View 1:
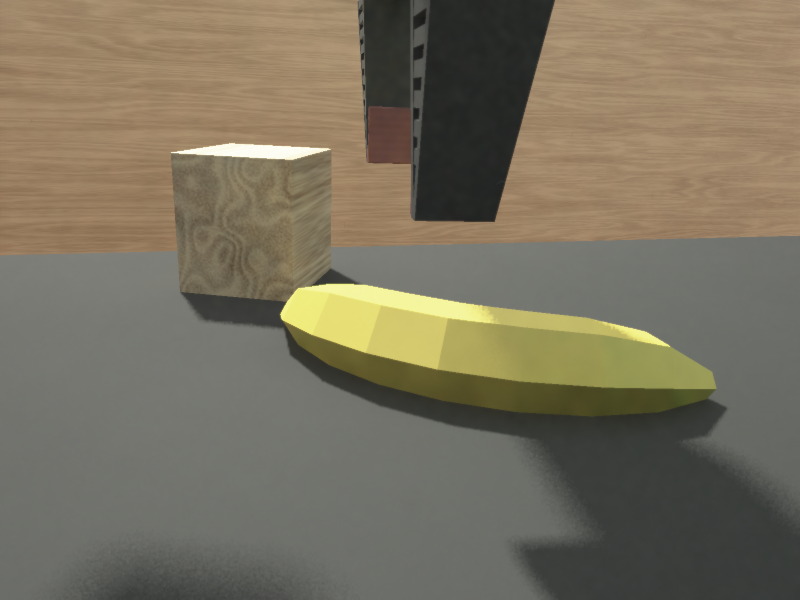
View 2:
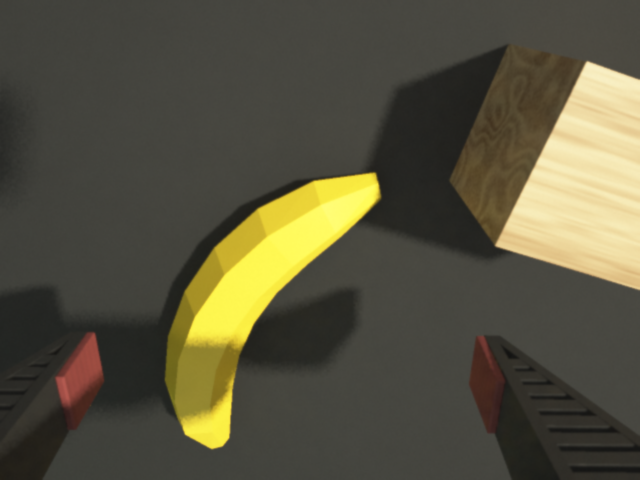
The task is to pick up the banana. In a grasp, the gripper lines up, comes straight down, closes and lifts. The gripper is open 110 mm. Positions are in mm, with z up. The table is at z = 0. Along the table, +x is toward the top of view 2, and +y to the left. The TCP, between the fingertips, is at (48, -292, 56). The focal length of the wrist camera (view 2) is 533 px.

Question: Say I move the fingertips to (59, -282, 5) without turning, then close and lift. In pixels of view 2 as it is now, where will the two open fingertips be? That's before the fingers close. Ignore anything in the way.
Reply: (119, 249) and (413, 252)

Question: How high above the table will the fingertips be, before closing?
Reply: 5 mm

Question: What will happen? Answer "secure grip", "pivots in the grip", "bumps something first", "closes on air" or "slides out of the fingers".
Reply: secure grip

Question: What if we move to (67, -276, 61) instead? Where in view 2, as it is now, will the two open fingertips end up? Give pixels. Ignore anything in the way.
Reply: (23, 309) and (425, 313)

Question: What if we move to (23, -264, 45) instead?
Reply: (42, 398) and (371, 401)

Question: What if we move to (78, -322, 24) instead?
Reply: (211, 221) and (547, 224)

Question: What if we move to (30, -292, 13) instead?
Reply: (151, 326) and (437, 328)
